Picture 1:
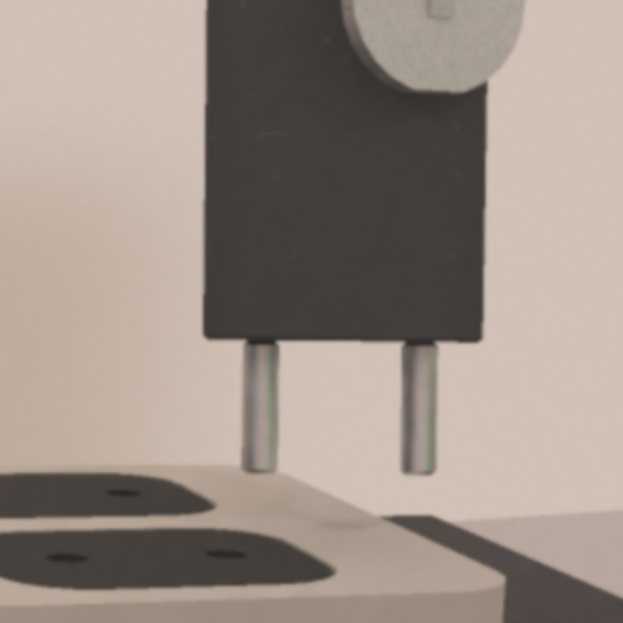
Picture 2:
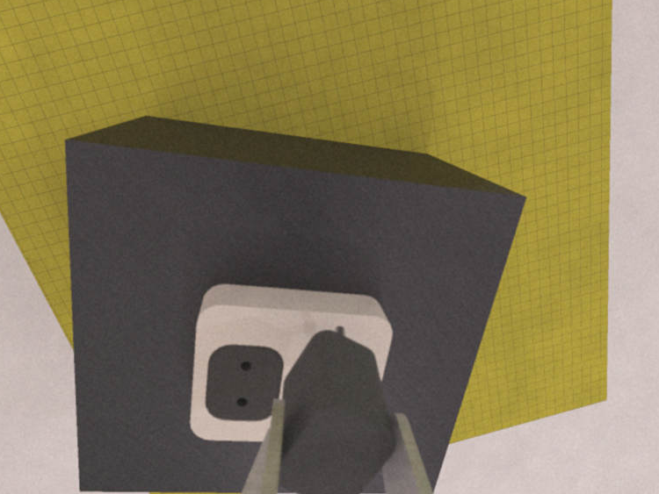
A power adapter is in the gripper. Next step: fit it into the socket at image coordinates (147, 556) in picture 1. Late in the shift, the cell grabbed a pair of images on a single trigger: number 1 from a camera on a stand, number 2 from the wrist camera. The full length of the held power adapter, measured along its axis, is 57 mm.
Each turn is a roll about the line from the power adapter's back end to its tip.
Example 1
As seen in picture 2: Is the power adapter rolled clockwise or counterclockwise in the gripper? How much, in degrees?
Clockwise, 21°
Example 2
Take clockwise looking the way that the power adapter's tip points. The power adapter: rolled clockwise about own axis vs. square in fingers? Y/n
Yes
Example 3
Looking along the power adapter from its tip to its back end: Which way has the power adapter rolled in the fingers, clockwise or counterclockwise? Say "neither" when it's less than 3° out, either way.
Counterclockwise
